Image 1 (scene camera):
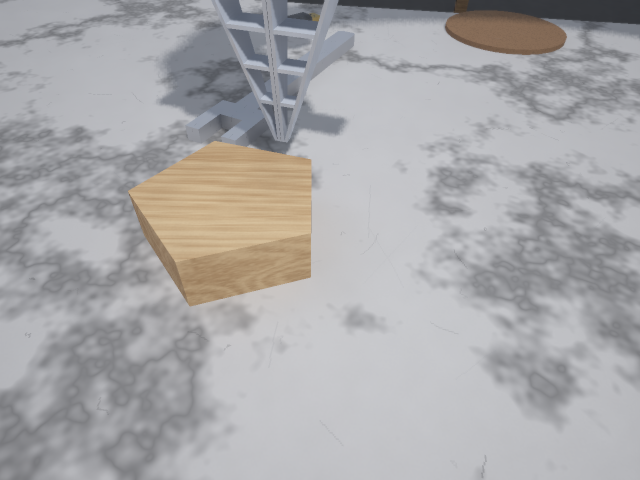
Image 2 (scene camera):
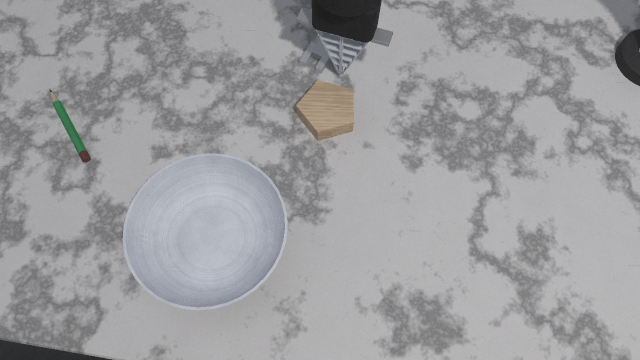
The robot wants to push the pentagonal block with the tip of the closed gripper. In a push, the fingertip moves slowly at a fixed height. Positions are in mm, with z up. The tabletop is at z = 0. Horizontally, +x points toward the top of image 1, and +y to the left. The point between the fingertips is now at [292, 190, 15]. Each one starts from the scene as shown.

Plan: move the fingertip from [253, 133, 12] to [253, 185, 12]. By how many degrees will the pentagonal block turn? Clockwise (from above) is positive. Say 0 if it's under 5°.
-13

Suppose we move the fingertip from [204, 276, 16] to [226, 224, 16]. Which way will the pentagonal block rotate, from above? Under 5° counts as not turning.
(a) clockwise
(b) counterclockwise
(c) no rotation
c

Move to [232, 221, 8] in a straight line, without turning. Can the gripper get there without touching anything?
No

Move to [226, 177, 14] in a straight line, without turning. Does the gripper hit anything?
Yes.

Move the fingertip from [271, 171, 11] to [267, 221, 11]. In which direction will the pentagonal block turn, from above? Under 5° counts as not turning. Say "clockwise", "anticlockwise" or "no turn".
anticlockwise

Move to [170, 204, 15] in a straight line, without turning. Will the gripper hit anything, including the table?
Yes.

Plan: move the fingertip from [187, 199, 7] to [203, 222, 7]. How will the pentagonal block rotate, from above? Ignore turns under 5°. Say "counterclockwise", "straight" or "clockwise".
clockwise

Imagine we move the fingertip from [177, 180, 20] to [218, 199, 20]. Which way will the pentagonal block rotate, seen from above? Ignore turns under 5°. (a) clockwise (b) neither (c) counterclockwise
b

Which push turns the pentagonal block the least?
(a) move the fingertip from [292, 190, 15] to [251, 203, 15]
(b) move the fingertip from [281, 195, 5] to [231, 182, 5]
(a)

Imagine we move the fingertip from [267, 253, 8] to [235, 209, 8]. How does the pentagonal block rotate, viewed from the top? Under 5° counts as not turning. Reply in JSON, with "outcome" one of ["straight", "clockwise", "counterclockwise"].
{"outcome": "straight"}

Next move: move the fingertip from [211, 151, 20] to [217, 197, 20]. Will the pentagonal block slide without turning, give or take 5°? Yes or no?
No

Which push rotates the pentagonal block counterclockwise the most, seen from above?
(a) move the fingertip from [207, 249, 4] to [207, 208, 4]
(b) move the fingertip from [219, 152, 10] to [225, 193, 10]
(a)

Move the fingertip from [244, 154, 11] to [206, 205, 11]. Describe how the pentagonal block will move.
It slides, and turns clockwise by about 40° (seen from above).

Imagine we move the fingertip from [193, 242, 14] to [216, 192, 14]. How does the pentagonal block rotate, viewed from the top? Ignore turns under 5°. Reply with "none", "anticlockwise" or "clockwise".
anticlockwise

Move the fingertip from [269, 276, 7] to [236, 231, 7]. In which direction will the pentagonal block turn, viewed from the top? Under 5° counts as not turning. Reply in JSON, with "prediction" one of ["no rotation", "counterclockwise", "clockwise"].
{"prediction": "counterclockwise"}
